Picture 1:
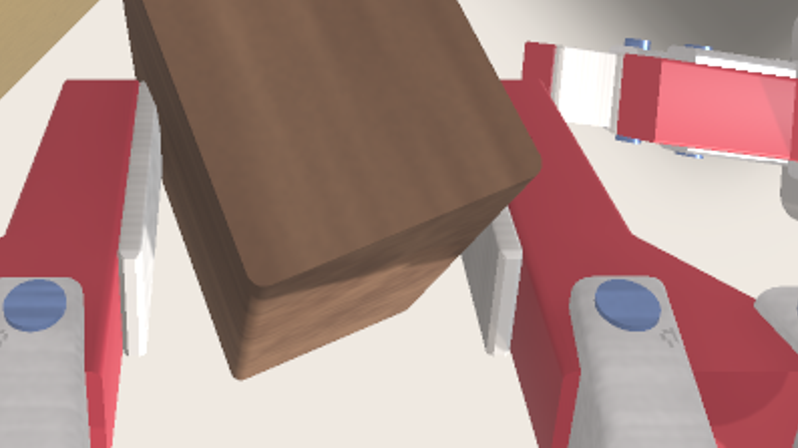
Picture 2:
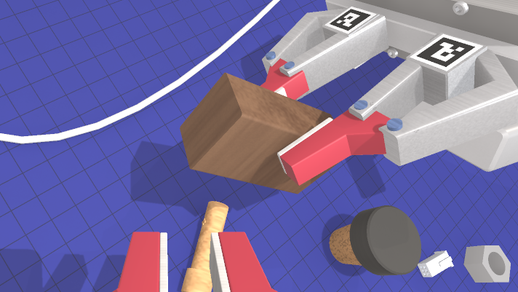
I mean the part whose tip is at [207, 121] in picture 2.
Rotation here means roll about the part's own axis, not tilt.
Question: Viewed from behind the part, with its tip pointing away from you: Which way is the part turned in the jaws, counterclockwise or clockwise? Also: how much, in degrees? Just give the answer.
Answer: 21° counterclockwise

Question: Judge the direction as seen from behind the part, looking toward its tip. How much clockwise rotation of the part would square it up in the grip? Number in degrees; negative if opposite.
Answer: +21
